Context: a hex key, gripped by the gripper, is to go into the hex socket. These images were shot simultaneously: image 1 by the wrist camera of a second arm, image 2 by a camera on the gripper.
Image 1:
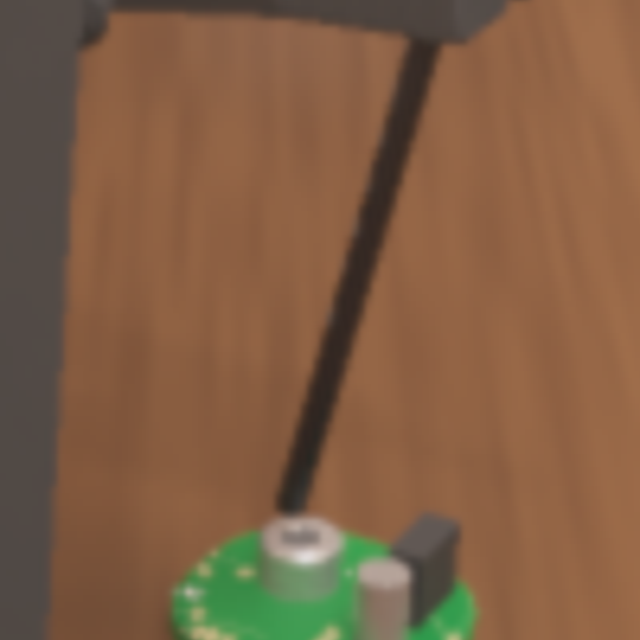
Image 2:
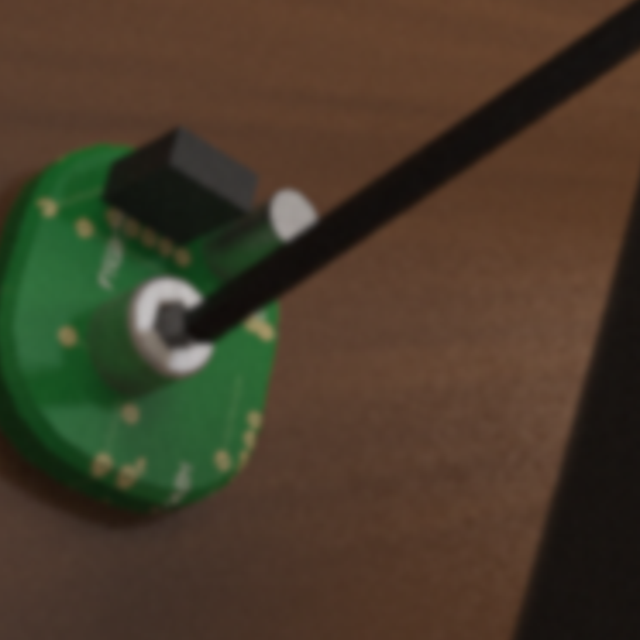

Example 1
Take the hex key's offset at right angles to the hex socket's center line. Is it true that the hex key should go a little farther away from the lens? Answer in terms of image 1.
No

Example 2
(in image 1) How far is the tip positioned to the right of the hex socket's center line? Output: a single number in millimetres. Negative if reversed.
-1.3

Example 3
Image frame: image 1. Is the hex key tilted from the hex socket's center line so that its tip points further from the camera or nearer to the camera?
Further

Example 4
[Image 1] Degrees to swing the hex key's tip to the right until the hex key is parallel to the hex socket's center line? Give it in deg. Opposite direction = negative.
11

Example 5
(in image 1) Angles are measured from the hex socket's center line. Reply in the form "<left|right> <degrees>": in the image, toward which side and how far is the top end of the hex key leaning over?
right 11
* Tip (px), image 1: (289,509)
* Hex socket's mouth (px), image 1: (301,535)
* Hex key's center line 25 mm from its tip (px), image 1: (349,302)
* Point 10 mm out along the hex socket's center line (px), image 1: (305,447)
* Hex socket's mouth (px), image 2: (175,324)
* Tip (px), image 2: (195,329)
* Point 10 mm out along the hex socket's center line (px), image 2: (268,280)
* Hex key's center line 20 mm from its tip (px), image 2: (396,191)
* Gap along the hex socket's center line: 2.6 mm
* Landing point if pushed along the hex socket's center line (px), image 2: (172,341)
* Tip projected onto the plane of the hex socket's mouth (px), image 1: (288,532)
